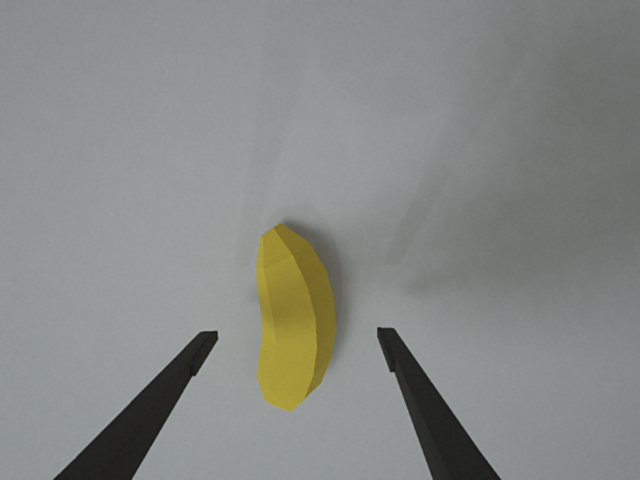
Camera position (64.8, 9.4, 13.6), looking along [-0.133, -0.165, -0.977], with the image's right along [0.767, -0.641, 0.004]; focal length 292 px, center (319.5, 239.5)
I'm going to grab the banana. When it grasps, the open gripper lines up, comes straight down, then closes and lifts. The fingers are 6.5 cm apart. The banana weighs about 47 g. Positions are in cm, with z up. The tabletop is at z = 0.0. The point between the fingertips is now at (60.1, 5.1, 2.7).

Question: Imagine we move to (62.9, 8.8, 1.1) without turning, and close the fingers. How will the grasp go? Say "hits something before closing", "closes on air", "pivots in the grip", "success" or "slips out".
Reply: closes on air

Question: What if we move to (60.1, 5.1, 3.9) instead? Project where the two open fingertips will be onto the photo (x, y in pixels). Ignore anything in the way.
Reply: (207, 350) and (382, 347)
